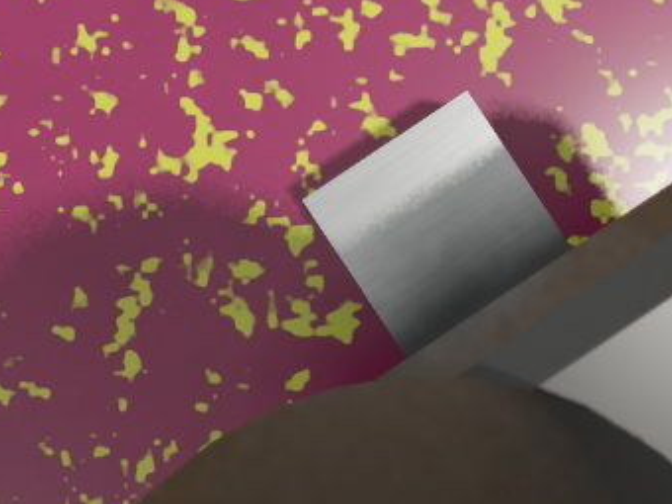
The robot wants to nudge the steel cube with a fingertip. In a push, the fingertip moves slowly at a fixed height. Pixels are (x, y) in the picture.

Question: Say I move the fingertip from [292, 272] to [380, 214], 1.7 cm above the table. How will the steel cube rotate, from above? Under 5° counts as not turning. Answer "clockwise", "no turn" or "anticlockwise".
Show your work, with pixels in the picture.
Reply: In the picture, it goes mostly right.
The center of mass is at [446, 222].
The push's line passes above the center of mass.
Pushing right, above the center of mass, turns it clockwise.
Answer: clockwise
